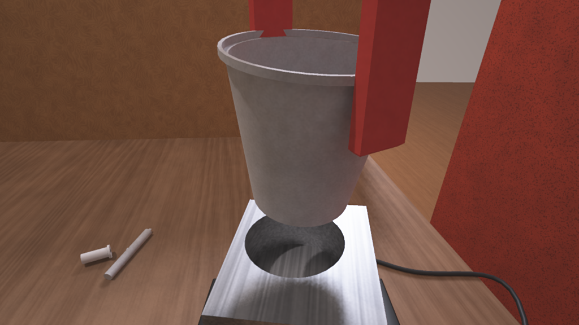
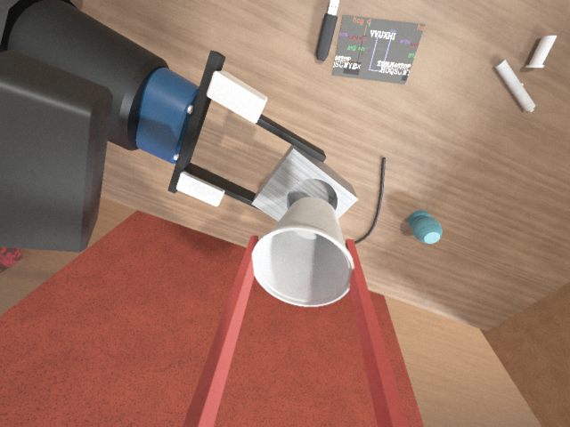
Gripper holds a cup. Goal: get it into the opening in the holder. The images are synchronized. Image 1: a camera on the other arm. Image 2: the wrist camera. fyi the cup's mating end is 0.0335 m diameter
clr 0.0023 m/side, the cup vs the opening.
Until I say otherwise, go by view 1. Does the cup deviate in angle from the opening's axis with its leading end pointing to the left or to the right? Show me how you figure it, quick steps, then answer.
Leading end at [300, 192]
30 mm back along its center line: [308, 115]
If it were straight, that would be at [301, 111]
The difference has a component of 6.9 px to the right
At about 3.28 px/mm, that's 6.9 / 3.28 = 2.1 mm
Its tail end leans asin(2.1 / 30) = 4° that way, so its leading end points to the left
So: left
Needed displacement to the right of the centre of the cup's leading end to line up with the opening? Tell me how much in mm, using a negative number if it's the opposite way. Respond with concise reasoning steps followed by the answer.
Leading end at [300, 192], opening at [294, 238]
Gap along the axis ≈ 19.9 mm
Pushed straight in, it lands at [300, 236]
Its miss has a component of 5.8 px to the right
Scale that way ≈ 2.61 px/mm
Offset = 5.8 / 2.61 = 2.2 mm
So: -2.2
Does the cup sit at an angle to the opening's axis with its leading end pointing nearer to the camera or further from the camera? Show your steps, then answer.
If it were straight, the cup would be seen about 57° from end-on
It's seen about 51° from end-on
Its tail end leans 57 - 51 = 6° nearer to the camera, so its leading end points further from the camera
So: further
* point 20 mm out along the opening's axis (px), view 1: [294, 194]
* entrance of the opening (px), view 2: [311, 202]
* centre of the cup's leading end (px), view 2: [311, 219]
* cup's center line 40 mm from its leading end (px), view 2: [303, 258]
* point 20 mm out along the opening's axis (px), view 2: [312, 216]
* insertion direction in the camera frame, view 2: [0.07, -0.50, 0.86]
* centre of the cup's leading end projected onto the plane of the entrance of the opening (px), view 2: [311, 205]
